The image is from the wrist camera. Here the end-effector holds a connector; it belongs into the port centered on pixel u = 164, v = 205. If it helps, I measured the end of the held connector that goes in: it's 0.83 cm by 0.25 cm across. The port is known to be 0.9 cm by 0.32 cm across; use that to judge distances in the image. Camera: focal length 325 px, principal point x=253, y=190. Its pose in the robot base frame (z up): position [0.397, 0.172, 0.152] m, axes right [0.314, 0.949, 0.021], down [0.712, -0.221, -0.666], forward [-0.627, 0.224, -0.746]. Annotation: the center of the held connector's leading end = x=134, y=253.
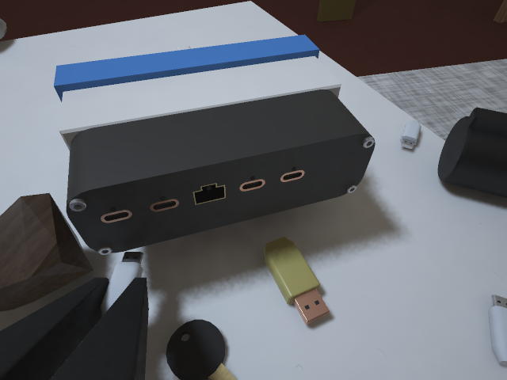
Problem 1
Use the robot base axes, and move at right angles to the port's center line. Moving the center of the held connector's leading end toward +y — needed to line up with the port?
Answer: Yes
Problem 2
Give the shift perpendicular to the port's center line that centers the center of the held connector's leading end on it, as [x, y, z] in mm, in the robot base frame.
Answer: [0.0, 17.8, 23.5]
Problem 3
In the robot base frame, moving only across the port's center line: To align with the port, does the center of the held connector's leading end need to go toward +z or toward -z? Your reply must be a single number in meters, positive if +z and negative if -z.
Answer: +0.0235
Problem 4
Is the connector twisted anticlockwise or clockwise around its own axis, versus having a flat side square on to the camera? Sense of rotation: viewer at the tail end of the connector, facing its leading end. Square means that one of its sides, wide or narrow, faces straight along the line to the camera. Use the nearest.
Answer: Anticlockwise
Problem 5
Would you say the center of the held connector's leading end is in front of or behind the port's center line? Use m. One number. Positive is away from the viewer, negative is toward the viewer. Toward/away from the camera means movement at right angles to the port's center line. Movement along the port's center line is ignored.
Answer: +0.0256
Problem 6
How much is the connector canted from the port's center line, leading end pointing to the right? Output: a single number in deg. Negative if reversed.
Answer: +19
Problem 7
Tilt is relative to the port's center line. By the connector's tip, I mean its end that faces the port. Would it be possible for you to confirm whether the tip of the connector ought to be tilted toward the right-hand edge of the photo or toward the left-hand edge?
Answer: It ought to be tilted toward the left-hand edge.
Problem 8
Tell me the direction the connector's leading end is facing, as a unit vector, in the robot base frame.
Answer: [-0.94, 0.31, -0.09]
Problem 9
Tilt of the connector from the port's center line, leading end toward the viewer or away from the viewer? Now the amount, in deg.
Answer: Away, 3°
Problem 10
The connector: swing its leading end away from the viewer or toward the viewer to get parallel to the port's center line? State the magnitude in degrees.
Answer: Toward, 3°
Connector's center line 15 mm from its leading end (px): x=124, y=283
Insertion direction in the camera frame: [-0.31, -0.71, 0.63]
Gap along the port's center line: 0.0025 m
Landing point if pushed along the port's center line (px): x=133, y=248
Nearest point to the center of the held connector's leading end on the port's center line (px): x=165, y=210
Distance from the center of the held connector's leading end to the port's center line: 0.0295 m
